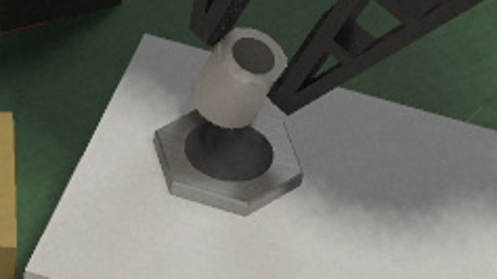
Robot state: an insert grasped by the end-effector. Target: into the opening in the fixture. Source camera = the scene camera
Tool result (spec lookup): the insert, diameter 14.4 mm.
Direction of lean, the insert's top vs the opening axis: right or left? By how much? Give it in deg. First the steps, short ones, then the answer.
Leading end at (224, 99)
10 mm back along its center line: (243, 70)
If it were straight, that would be at (231, 62)
The difference has a component of 13.6 px right
At about 5.1 px/mm, that's 13.6 / 5.1 = 2.7 mm
Its top leans asin(2.7 / 10) = 16° that way, so its leading end points left
Answer: 16° right

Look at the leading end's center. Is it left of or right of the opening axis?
Left

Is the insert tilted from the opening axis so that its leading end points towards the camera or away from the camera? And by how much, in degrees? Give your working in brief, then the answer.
Leading end at (224, 99)
10 mm back along its center line: (243, 70)
If it were straight, that would be at (231, 62)
The difference has a component of 4.3 px towards the camera
At about 3.27 px/mm, that's 4.3 / 3.27 = 1.3 mm
Its top leans asin(1.3 / 10) = 7° that way, so its leading end points away from the camera
Answer: 7° away

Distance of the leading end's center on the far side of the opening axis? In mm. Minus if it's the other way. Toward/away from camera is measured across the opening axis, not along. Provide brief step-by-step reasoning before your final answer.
Leading end at (224, 99), opening at (228, 150)
Gap along the axis ≈ 4.1 mm
Pushed straight in, it lands at (221, 113)
Its miss has a component of 35.1 px away from the camera
Scale that way ≈ 3.32 px/mm
Offset = 35.1 / 3.32 = 10.6 mm
Answer: 10.6
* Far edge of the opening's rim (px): (234, 121)
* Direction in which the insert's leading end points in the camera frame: [-0.21, 0.54, 0.82]
